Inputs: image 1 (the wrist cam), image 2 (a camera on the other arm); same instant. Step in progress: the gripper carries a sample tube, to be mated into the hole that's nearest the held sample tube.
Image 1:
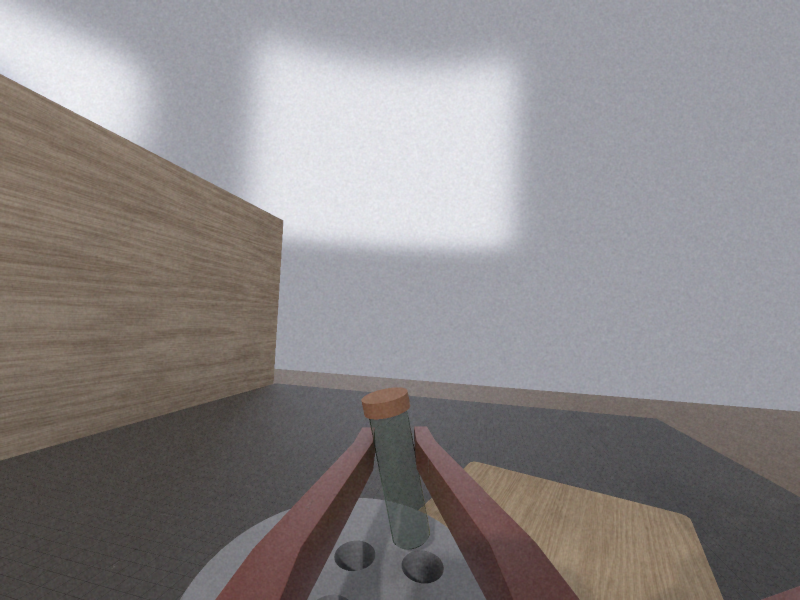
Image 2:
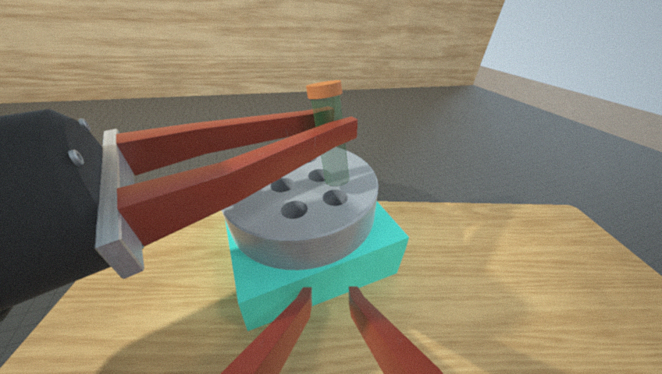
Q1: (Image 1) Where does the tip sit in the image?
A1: (411, 536)
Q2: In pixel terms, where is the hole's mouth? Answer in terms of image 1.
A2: (422, 565)
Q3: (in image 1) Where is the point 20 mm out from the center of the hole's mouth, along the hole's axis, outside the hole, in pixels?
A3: (423, 517)
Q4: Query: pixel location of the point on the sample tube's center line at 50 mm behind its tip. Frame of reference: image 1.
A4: (389, 422)
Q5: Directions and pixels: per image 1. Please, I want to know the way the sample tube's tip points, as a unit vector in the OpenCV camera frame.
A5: [0.19, 0.98, 0.02]
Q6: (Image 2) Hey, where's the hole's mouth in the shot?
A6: (335, 197)
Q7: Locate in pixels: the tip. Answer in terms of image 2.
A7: (337, 181)
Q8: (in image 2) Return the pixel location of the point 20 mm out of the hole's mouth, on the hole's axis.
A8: (335, 173)
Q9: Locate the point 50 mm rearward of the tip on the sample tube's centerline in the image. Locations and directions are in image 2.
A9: (326, 105)
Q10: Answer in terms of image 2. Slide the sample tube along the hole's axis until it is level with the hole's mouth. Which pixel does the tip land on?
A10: (337, 191)
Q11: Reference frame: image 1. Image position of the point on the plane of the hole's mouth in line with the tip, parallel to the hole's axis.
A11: (411, 556)
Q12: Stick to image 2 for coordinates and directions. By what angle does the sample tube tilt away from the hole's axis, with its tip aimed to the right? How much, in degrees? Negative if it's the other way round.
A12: 7
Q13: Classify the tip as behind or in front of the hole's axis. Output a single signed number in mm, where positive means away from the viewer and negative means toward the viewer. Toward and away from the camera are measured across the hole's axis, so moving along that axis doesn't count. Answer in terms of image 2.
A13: 6.7
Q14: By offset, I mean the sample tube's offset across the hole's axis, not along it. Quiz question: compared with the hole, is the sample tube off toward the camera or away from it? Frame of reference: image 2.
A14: Away from it
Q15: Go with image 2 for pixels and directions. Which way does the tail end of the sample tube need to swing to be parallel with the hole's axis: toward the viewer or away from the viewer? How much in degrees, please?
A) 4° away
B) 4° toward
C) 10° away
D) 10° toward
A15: D
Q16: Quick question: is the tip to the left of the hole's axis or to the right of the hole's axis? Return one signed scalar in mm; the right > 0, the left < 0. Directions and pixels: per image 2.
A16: 1.6
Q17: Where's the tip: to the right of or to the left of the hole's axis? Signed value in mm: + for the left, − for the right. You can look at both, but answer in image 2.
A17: -1.6
